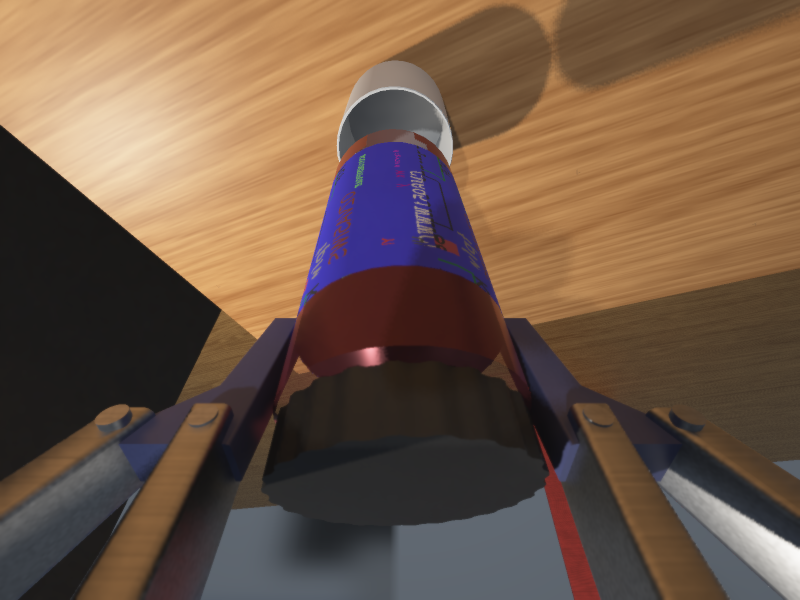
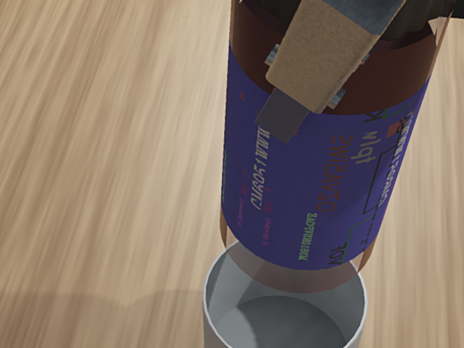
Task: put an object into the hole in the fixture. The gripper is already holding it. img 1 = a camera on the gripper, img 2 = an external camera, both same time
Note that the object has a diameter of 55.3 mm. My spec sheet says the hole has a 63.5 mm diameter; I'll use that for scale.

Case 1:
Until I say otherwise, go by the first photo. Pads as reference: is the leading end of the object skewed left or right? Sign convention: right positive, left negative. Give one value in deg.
-2

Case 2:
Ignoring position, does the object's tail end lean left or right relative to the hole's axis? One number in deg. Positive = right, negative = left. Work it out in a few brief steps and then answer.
Leading end at [393, 191]
50 mm back along its center line: [396, 254]
If it were straight, that would be at [392, 261]
The difference has a component of 4.2 px right
At about 2.76 px/mm, that's 4.2 / 2.76 = 1.5 mm
Its tail end leans asin(1.5 / 50) = 2° that way, so its leading end points left
Answer: 2

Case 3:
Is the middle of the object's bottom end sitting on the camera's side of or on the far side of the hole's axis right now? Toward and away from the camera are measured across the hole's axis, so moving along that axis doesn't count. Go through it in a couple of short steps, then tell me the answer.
The first photo: leading end at [393, 191], hole at [395, 154]
The second photo: leading end at [296, 227], hole at [285, 294]
Let g be the gap along the axis, d the offset away from the first photo's camera, and s the offset to the right in the first photo
s ≈ -0.1 mm
In the first photo it looks 16.1 mm out along the axis: 0.39 g + 0.92 d = 16.1
In the second photo it looks 23.9 mm out along the axis: 0.54 g + 0.34 d - 0.78 s = 23.9
Solving: g = 45.1 mm, d = -1.6 mm
Answer: Camera's side

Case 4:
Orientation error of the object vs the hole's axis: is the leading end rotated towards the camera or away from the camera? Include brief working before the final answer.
If it were straight, the object would be seen about 29° from end-on
It's seen about 25° from end-on
Its tail end leans 29 - 25 = 4° towards the camera, so its leading end points away from the camera
Answer: Away

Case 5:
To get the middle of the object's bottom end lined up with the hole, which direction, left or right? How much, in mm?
Right, 0.1 mm
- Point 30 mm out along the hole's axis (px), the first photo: [394, 179]
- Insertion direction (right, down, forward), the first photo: [0.00, -0.74, 0.67]
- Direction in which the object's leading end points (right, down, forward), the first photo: [-0.03, -0.70, 0.71]
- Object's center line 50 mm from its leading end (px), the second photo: [313, 137]
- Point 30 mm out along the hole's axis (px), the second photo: [289, 251]
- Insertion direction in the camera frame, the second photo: [-0.01, 0.65, 0.76]
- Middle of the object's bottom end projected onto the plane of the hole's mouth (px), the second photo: [289, 296]
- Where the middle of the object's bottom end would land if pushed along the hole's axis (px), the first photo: [395, 150]
